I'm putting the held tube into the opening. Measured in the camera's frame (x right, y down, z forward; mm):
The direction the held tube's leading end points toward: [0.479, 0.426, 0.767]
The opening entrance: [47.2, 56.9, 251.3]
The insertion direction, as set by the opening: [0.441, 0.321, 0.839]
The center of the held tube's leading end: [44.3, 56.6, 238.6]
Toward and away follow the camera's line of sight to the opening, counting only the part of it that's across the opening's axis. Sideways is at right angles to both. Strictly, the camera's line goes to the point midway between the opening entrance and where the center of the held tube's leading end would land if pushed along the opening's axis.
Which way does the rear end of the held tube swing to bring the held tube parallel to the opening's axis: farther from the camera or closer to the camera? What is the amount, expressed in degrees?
5.6 degrees closer
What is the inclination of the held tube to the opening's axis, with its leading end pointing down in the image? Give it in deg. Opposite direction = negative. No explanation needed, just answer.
5.1
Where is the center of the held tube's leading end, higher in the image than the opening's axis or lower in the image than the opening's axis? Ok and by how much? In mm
2.5 mm lower
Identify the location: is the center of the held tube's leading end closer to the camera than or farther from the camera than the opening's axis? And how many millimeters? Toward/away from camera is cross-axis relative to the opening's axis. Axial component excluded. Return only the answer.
4.4 mm closer
